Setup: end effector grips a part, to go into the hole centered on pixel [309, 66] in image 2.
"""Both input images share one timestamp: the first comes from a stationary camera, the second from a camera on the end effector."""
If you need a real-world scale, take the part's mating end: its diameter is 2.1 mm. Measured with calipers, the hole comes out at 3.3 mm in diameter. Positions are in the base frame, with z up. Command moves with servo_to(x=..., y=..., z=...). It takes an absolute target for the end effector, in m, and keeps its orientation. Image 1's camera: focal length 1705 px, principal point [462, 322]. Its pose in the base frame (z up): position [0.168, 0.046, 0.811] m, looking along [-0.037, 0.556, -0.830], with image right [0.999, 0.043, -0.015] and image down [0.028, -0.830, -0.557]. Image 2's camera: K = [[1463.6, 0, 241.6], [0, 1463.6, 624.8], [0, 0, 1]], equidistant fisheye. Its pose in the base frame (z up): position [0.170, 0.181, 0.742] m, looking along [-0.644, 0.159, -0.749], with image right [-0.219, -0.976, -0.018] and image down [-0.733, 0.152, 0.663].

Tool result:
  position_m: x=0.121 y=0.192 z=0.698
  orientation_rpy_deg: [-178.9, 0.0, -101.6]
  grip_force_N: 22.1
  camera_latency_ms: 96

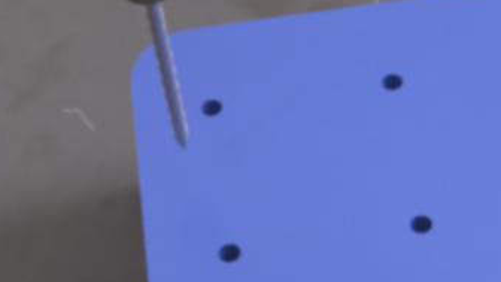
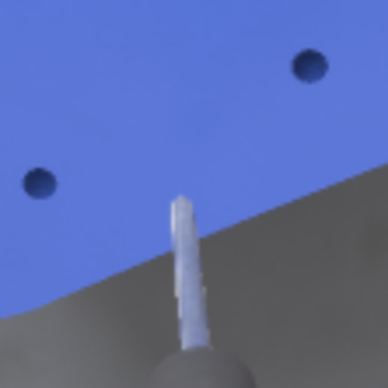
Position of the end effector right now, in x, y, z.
x=0.121 y=0.192 z=0.698

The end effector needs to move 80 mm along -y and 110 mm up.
servo_to(x=0.121, y=0.112, z=0.808)
